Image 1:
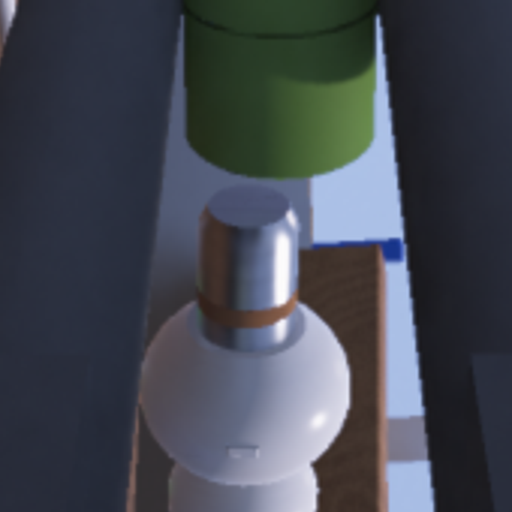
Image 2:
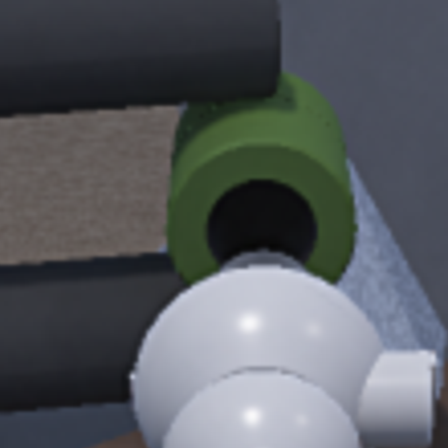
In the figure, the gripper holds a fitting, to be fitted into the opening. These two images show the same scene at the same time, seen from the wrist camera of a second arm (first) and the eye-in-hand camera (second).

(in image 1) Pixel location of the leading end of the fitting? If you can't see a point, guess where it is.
[249, 205]
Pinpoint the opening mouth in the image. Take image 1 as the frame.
[280, 133]
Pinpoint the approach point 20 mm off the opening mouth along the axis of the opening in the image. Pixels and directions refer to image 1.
[280, 315]
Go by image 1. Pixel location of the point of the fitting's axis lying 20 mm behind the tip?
[244, 383]
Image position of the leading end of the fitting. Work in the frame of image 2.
[263, 293]
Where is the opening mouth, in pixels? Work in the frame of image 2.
[261, 232]
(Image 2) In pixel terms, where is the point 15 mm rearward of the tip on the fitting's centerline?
[262, 365]
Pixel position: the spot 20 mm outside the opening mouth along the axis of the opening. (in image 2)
[264, 315]
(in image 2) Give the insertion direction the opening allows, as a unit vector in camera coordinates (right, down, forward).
[0.01, -0.46, 0.89]
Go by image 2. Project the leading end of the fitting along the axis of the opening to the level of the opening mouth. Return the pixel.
[262, 262]
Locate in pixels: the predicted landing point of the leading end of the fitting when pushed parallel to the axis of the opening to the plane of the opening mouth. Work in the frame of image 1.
[248, 133]
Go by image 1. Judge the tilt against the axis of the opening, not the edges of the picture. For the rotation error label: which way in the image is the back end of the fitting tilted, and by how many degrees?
Left, 2°
